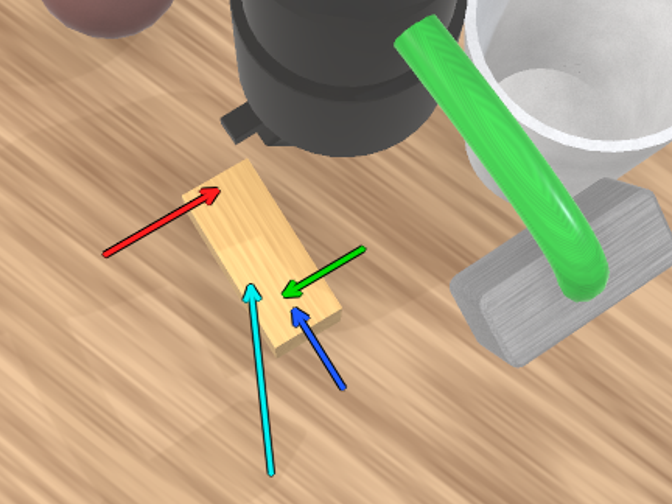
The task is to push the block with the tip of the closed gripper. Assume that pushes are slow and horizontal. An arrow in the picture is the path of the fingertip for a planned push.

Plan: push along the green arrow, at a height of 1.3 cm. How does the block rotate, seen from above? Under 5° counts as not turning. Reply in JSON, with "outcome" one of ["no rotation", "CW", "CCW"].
{"outcome": "CW"}
